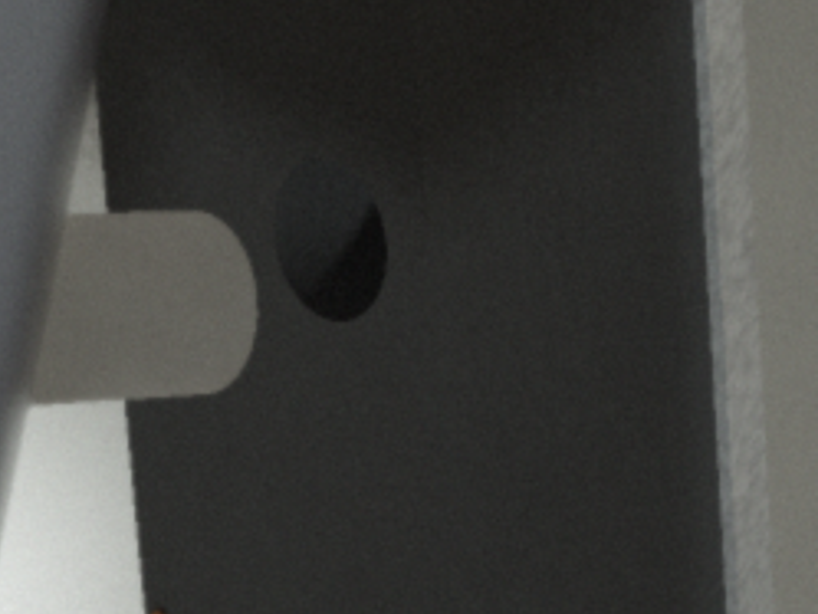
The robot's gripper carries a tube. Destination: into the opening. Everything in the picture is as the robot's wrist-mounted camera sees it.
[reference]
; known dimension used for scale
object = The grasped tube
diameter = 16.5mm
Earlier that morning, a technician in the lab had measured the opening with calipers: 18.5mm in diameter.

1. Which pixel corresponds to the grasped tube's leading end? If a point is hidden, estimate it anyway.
(195, 302)

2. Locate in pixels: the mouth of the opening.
(327, 240)

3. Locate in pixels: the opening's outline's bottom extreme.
(344, 321)

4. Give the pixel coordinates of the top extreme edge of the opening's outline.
(310, 159)

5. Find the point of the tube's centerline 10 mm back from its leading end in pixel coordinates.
(101, 306)

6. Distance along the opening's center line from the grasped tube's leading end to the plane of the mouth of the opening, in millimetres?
33.1 mm

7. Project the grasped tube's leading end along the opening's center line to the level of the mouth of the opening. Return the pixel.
(484, 250)

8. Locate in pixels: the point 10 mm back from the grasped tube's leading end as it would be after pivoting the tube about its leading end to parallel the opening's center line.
(99, 319)

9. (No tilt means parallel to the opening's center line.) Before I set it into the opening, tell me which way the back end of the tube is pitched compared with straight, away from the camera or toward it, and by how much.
Toward the camera by 3.9°

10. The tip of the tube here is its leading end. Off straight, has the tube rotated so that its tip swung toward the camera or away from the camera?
Away from the camera

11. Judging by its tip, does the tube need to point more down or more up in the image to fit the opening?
up

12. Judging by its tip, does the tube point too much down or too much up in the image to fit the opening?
down

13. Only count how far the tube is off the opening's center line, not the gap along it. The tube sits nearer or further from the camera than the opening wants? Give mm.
Nearer, 22.2 mm.

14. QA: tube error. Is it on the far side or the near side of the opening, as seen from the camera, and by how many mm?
Near side, 22.2 mm
